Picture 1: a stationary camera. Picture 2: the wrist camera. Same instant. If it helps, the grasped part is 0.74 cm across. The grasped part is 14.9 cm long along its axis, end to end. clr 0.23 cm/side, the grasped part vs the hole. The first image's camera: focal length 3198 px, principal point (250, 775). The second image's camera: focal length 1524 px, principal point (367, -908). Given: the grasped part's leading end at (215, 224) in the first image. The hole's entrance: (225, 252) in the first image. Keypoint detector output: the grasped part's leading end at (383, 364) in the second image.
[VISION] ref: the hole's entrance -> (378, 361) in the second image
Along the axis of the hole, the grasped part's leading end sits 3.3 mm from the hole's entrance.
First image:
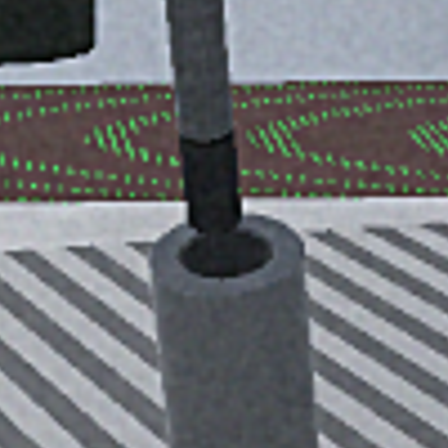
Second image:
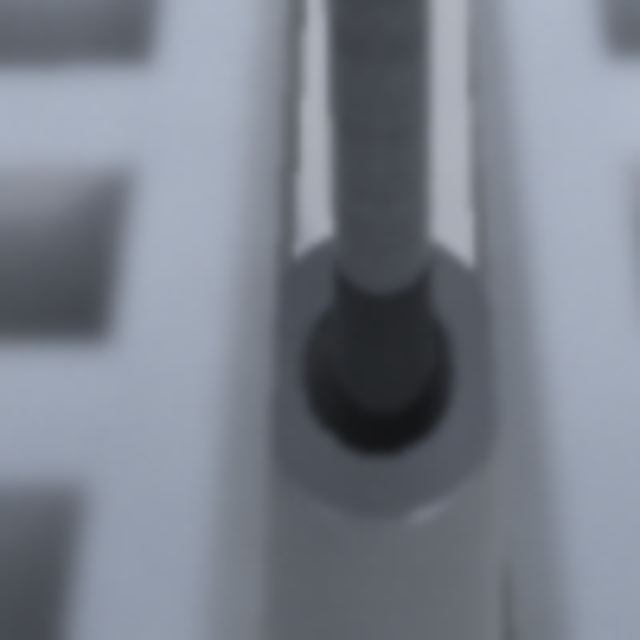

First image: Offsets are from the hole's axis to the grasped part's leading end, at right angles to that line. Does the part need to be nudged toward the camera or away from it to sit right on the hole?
Toward it
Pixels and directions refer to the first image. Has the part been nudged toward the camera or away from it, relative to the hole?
Away from it
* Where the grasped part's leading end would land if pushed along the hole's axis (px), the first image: (217, 246)
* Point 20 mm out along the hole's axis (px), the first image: (213, 119)
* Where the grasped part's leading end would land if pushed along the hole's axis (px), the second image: (383, 391)
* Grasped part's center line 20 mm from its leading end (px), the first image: (202, 91)
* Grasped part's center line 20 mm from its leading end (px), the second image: (381, 193)
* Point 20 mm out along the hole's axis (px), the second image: (375, 196)
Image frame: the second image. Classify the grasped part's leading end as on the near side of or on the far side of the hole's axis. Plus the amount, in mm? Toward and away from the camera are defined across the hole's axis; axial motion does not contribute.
2.0 mm to the near side
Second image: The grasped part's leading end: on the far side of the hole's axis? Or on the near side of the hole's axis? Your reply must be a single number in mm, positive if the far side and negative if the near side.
-2.0
